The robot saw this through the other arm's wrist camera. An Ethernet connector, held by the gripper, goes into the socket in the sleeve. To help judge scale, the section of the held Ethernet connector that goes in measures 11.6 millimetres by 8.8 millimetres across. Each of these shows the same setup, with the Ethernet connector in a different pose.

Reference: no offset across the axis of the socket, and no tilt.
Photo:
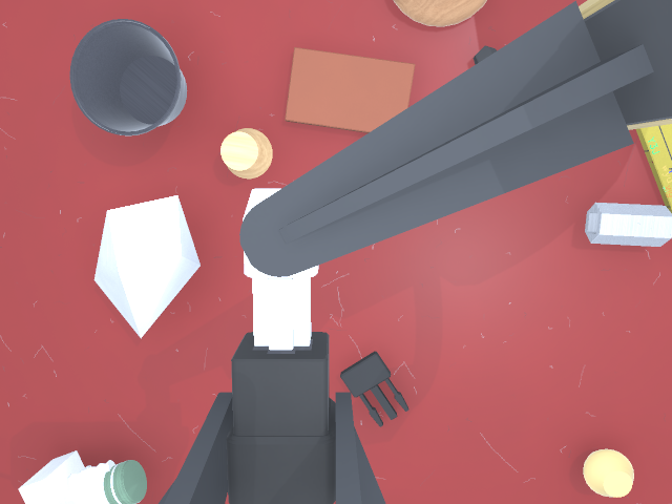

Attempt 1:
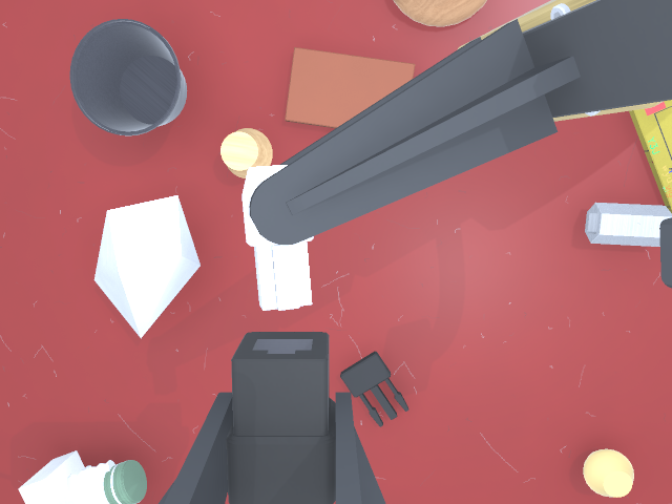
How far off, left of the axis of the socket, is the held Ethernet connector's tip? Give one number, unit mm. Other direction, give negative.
-1

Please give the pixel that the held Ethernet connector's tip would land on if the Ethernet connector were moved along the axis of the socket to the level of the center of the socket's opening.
x=285, y=327

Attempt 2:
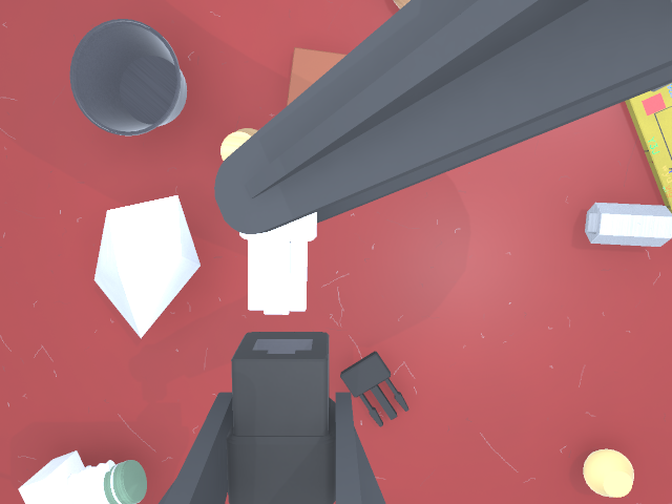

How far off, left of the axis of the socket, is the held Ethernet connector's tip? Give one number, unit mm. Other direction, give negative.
+1

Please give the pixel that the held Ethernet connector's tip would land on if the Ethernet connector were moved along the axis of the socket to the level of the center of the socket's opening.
x=278, y=347

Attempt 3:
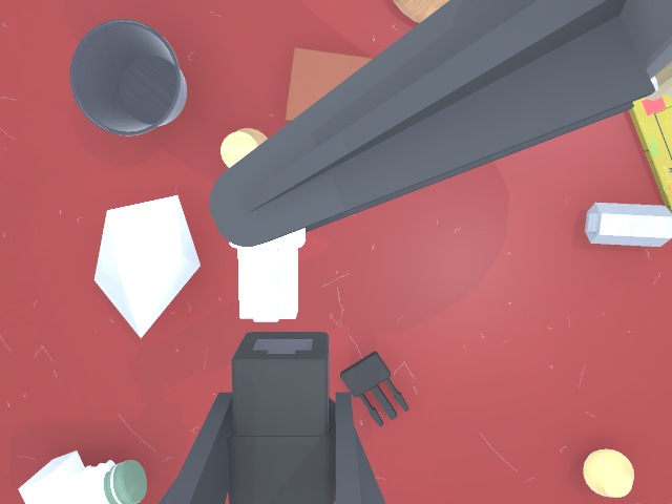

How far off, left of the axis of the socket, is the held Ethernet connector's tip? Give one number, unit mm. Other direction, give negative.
+3

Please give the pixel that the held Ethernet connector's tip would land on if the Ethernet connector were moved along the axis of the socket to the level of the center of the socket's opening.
x=270, y=344

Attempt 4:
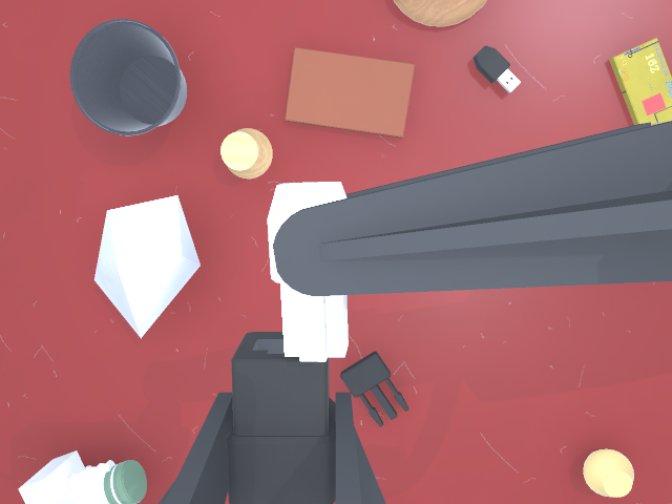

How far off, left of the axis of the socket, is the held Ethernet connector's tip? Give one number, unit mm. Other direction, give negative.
-7

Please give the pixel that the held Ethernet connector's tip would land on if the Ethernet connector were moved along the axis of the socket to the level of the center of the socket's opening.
x=317, y=361

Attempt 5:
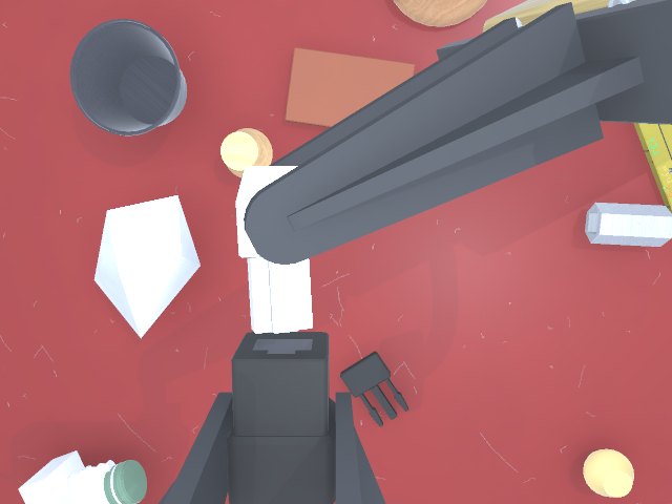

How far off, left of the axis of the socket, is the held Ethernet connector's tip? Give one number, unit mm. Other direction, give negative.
0

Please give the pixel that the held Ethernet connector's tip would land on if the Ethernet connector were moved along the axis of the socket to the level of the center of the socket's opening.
x=282, y=352
